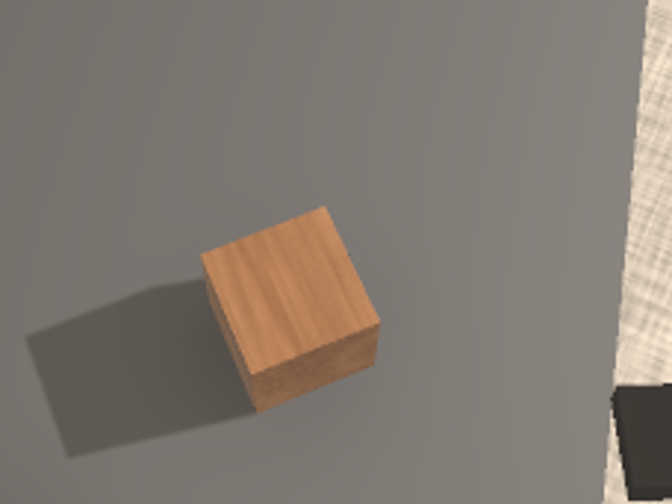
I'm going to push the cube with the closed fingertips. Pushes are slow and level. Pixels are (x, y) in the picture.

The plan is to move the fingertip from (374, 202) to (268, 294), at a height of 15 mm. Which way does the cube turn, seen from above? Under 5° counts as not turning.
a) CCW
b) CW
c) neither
a
